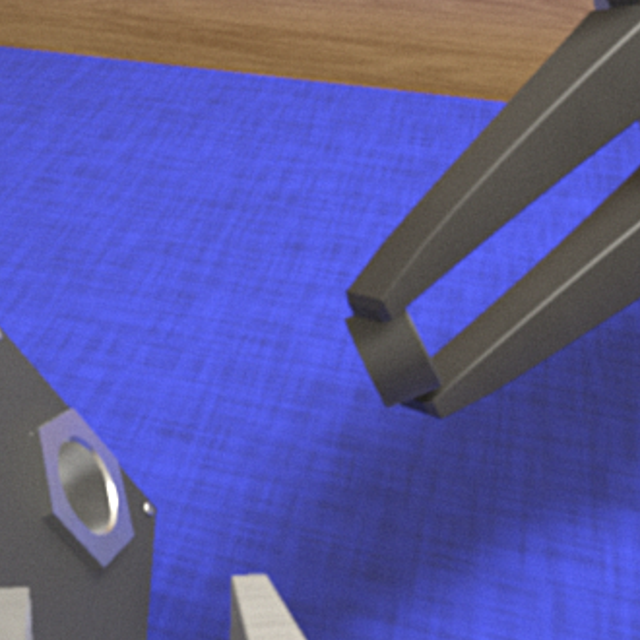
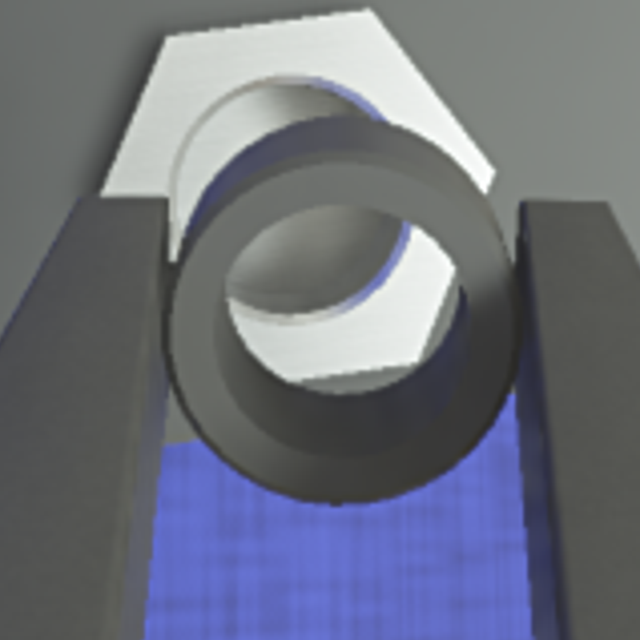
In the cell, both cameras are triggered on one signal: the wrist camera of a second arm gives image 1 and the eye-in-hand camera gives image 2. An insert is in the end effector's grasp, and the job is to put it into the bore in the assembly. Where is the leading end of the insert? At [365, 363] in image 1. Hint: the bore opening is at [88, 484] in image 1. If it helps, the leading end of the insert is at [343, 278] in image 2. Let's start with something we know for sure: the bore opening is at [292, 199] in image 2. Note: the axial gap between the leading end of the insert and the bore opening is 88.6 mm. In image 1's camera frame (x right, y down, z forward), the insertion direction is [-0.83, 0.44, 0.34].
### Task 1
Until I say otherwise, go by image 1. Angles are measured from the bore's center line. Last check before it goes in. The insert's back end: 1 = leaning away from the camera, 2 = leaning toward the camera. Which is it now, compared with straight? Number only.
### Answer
1
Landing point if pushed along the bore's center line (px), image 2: [287, 209]
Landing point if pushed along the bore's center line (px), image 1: [89, 483]
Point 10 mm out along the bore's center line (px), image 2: [296, 204]
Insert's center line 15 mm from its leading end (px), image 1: [418, 339]

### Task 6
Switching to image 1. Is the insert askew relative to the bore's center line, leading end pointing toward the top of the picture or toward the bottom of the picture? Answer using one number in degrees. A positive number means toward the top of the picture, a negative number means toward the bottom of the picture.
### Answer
0
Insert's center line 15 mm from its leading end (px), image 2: [342, 329]
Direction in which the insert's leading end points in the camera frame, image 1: [-0.88, 0.43, 0.18]

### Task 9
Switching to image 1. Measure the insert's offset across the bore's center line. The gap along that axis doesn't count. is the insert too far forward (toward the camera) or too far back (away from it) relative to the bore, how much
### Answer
too far back, 1.3 mm

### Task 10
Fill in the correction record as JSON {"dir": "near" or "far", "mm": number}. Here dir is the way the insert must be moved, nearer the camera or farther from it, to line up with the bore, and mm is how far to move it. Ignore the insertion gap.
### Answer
{"dir": "near", "mm": 1.3}
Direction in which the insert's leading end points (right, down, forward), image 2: [-0.02, -0.08, 1.00]

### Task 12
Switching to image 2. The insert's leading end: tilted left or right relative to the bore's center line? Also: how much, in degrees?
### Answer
Right, 4 degrees

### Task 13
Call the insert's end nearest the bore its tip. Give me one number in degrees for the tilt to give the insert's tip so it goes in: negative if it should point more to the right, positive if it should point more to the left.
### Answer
+4°
